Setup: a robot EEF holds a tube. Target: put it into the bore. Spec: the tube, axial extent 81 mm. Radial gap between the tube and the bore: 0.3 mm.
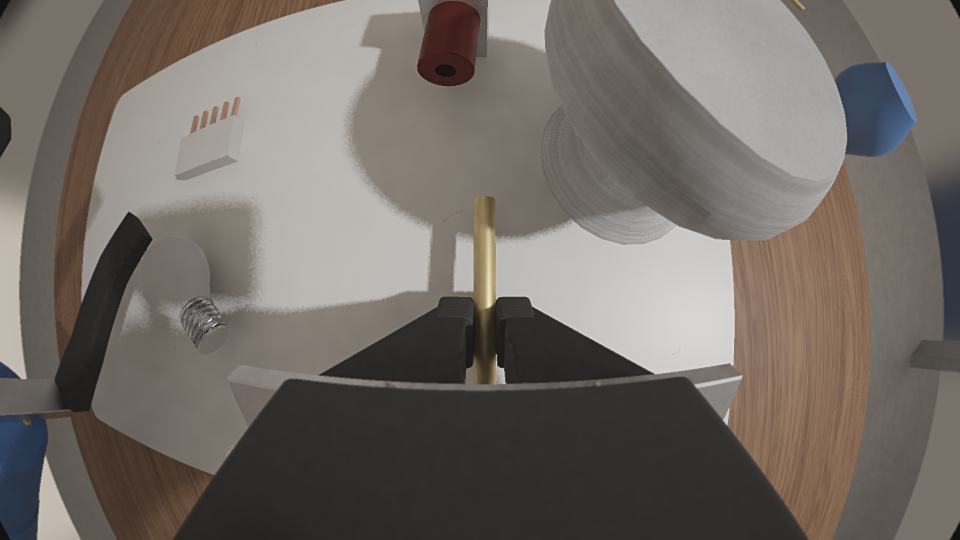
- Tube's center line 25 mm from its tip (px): (484, 276)
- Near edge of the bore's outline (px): (445, 64)
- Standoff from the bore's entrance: 45 mm
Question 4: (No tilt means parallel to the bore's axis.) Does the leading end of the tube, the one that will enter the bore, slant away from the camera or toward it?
away
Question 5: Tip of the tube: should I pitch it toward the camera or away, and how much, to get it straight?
Toward, 4°
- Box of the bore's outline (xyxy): [434, 64, 456, 76]
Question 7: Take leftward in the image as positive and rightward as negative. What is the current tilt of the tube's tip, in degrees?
4°
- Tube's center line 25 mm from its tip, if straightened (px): (478, 276)
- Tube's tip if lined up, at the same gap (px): (429, 188)
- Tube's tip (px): (484, 199)
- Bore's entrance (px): (445, 70)
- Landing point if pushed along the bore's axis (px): (493, 85)
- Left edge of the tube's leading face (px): (473, 199)
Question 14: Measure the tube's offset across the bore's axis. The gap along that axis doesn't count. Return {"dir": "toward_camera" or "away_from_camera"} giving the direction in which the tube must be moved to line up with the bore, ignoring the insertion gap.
{"dir": "toward_camera"}
